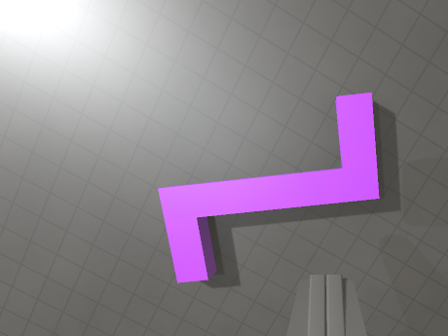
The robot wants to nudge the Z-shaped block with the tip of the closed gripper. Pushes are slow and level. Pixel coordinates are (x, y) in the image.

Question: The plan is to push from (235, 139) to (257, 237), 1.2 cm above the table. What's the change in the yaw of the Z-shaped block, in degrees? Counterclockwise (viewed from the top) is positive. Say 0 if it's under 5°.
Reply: 29
